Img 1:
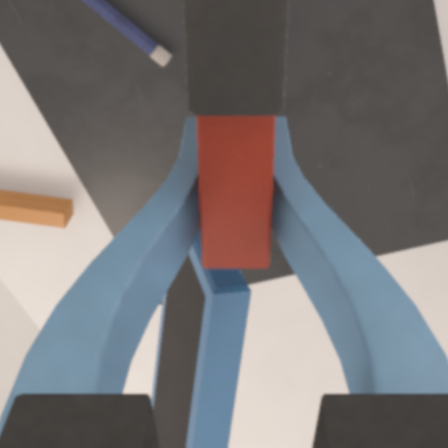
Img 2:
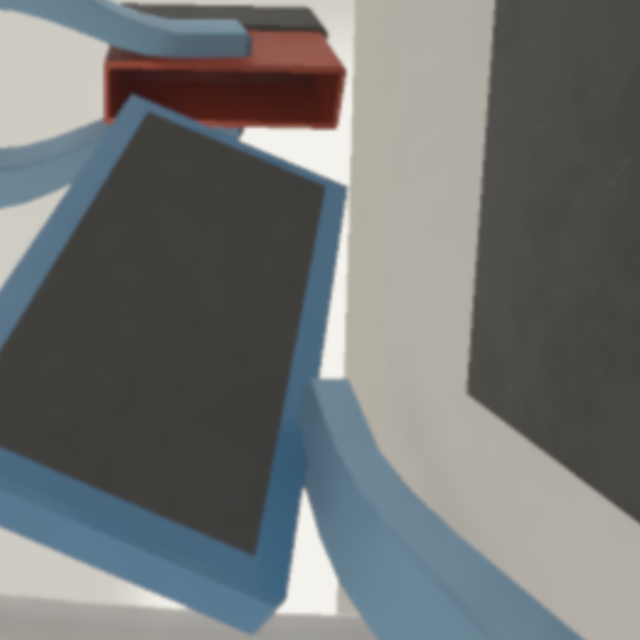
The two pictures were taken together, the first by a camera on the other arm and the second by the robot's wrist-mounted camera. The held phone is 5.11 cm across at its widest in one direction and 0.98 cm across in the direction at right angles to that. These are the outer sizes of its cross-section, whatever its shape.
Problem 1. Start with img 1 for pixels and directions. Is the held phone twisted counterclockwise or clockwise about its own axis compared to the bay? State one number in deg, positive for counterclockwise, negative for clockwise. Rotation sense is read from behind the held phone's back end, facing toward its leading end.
-18

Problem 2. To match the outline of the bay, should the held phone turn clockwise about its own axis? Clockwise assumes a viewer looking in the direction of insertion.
No

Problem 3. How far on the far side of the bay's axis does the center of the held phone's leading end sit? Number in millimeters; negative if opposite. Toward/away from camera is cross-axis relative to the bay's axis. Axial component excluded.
2.6

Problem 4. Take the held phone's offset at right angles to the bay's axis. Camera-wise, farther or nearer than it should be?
Farther

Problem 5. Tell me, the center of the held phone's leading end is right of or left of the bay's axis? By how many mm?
Left, 8.6 mm

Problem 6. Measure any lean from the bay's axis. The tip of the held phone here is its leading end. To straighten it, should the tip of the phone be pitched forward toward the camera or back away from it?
The tip should be pitched forward toward the camera.

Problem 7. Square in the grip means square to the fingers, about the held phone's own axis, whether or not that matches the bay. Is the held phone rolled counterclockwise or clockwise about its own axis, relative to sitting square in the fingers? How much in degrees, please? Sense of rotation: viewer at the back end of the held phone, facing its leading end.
Clockwise, 16°
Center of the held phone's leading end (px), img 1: [206, 235]
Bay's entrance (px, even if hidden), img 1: [235, 191]
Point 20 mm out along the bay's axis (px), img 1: [235, 249]
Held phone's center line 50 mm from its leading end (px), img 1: [187, 384]
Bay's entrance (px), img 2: [222, 96]
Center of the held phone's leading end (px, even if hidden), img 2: [232, 157]
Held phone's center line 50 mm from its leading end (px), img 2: [182, 284]
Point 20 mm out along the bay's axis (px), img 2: [226, 122]
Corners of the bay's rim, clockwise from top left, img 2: [108, 67], [340, 73], [333, 124], [108, 118]
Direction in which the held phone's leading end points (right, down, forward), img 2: [0.28, -0.62, 0.73]
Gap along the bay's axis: 16.8 mm
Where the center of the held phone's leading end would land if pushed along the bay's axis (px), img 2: [228, 132]
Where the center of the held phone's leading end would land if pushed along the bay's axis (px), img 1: [204, 186]
